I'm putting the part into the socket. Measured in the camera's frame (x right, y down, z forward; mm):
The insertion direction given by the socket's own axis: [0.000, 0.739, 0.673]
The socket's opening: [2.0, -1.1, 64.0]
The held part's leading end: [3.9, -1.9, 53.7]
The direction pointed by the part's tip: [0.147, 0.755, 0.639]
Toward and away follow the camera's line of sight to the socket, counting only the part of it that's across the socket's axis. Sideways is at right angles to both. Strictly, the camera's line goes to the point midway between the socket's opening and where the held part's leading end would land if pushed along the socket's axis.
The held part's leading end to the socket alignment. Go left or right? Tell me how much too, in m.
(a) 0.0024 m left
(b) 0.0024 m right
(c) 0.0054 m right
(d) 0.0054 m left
a

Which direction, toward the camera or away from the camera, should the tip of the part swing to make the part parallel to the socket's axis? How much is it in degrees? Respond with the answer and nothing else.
away, 2°

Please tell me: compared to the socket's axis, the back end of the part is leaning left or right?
left

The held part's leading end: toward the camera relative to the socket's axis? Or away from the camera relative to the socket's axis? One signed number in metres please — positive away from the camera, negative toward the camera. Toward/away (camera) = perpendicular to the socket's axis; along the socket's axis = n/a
-0.0069
